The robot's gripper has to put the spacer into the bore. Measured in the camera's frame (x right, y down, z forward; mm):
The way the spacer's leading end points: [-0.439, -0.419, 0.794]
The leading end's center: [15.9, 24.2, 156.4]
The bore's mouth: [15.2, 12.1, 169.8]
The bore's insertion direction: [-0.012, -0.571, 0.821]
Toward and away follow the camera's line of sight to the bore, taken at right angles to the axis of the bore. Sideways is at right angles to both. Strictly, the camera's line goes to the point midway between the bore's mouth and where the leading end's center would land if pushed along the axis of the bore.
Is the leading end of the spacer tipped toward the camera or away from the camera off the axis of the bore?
away
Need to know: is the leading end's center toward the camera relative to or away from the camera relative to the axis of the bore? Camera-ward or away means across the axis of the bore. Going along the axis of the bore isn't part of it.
away
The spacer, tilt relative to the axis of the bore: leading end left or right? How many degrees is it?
left, 26 deg
